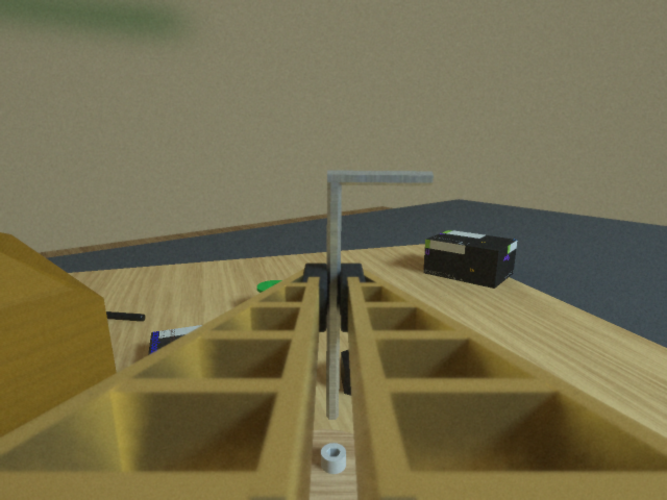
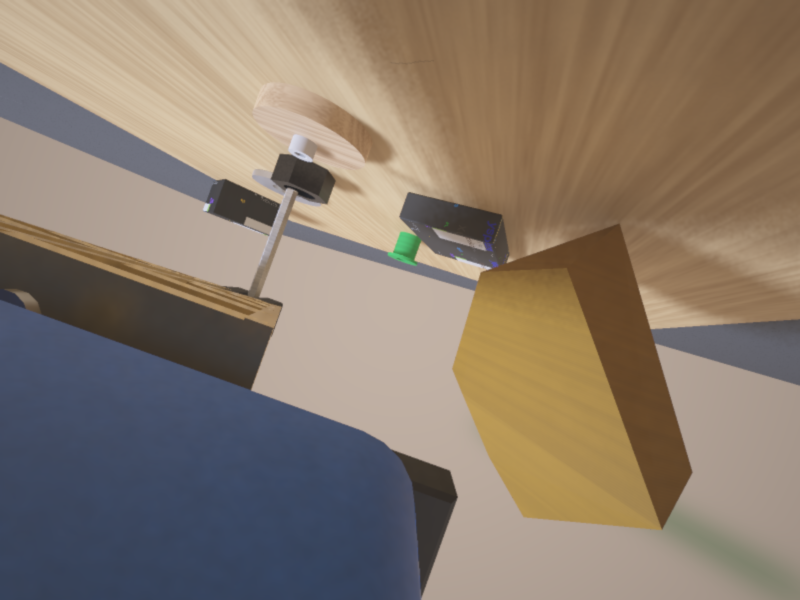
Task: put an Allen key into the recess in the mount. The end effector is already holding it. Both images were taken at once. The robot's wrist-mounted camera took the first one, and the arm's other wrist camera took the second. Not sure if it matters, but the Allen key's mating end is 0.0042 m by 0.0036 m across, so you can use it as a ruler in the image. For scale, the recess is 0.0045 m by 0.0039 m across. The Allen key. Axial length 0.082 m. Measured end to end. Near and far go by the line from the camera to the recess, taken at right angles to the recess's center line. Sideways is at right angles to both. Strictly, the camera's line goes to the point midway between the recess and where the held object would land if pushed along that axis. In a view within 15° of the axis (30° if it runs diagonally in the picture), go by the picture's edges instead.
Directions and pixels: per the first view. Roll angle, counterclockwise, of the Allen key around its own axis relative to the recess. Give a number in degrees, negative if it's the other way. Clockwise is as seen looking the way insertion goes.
1
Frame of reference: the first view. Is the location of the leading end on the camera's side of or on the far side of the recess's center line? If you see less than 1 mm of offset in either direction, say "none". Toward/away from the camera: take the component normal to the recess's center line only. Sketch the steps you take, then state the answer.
The first view: leading end at (332, 416), recess at (333, 451)
The second view: leading end at (292, 190), recess at (300, 155)
Let g be the gap along the axis, d the offset away from the first view's camera, and s the offset to the right in the first view
s ≈ -0.4 mm
In the first view it looks 10.6 mm out along the axis: 0.75 g + 0.66 d = 10.6
In the second view it looks 11.9 mm out along the axis: 0.97 g + 0.23 d + 0.09 s = 11.9
Solving: g = 11.6 mm, d = 2.8 mm
Answer: far side
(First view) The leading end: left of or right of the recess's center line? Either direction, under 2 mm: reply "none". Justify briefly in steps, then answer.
Leading end at (332, 416), recess at (333, 451)
Gap along the axis ≈ 11.7 mm
Pushed straight in, it lands at (332, 445)
Its miss has a component of 1.1 px left
Scale that way ≈ 2.92 px/mm
Offset = 1.1 / 2.92 = 0.4 mm
Answer: none
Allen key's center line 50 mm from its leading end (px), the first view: (333, 276)
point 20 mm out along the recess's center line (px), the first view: (333, 400)
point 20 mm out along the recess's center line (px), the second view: (280, 210)
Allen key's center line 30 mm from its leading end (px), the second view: (262, 270)
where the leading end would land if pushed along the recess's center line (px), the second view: (303, 158)
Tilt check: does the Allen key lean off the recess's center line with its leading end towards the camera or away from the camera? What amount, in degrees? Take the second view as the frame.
0°
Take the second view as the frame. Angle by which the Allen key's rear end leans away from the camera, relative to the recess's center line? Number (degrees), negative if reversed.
0
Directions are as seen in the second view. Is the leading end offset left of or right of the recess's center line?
right
